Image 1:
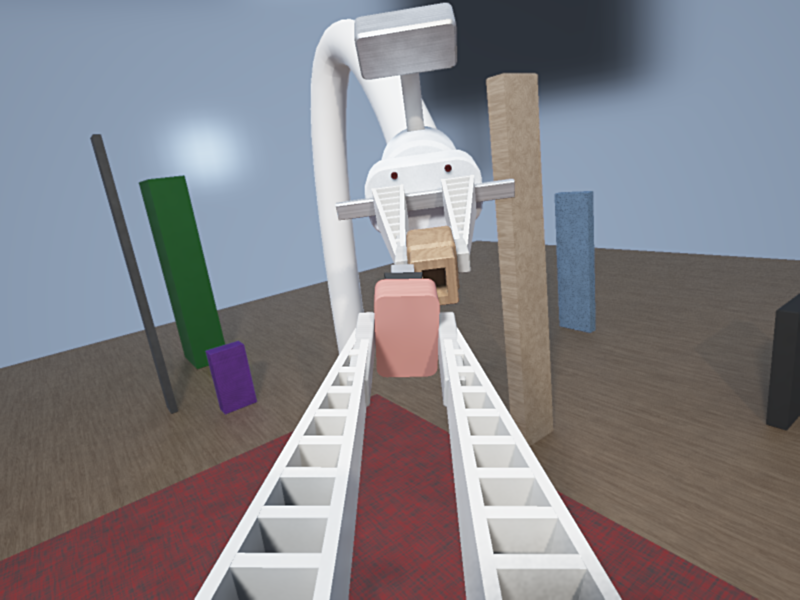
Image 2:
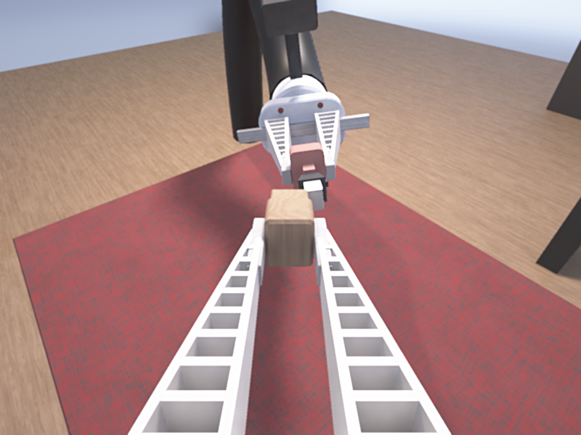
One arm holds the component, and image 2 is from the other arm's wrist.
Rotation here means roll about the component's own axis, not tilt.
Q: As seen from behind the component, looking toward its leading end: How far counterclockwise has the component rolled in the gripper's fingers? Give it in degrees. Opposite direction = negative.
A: 0

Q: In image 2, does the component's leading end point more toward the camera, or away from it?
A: toward

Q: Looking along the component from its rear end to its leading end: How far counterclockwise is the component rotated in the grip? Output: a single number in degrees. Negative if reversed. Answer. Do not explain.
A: 0

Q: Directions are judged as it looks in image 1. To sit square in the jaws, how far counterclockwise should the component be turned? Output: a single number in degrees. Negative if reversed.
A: 0
